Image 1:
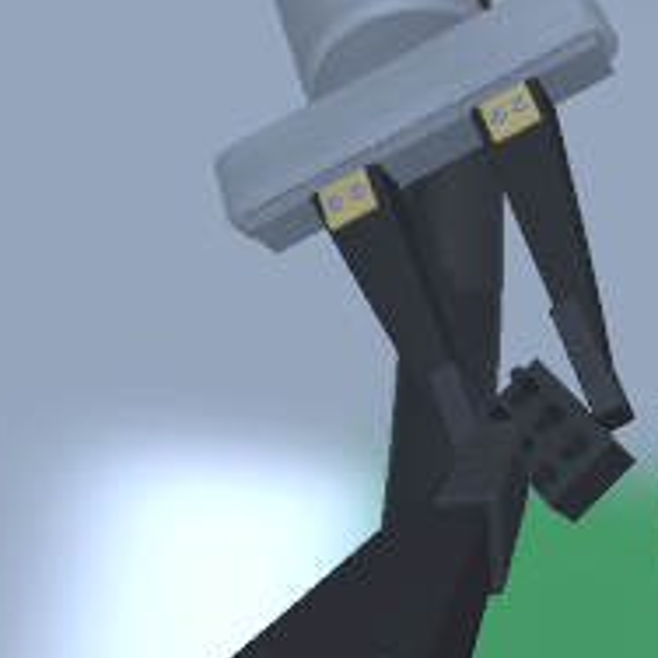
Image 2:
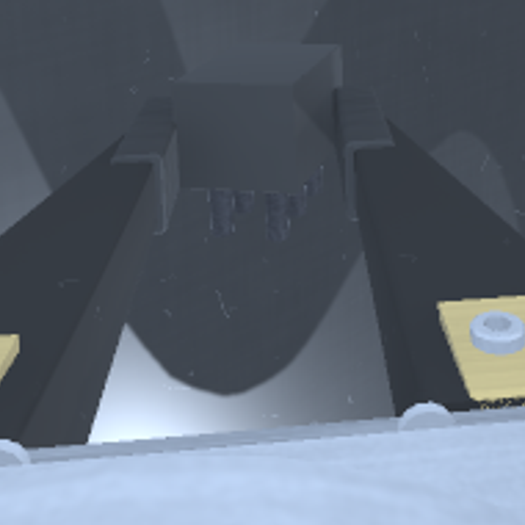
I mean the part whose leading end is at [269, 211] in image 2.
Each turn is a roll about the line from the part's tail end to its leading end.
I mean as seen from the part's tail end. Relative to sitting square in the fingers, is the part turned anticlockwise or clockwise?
clockwise
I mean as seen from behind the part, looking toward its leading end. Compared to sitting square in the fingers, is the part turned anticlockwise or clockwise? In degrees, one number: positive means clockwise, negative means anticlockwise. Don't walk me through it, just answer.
18.2
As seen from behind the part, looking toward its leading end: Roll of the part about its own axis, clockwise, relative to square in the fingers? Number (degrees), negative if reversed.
18.2
